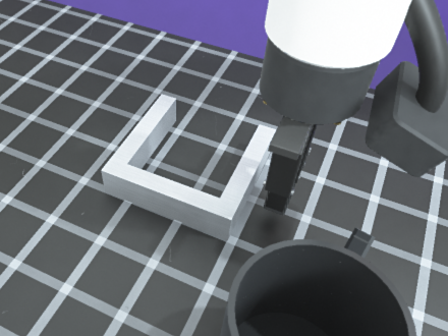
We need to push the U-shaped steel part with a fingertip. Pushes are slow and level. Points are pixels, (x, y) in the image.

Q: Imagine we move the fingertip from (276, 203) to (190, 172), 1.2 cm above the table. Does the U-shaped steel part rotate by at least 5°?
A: No.
